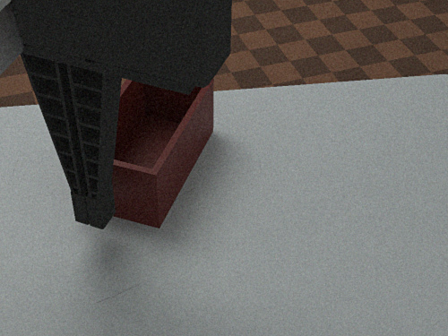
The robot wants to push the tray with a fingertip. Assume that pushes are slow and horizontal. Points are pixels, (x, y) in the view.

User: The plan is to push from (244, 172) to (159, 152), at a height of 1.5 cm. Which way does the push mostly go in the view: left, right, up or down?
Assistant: left

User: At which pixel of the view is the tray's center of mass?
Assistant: (148, 146)

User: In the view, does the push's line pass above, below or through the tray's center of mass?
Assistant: Through it

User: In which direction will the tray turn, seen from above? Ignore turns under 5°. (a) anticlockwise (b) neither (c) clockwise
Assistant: b
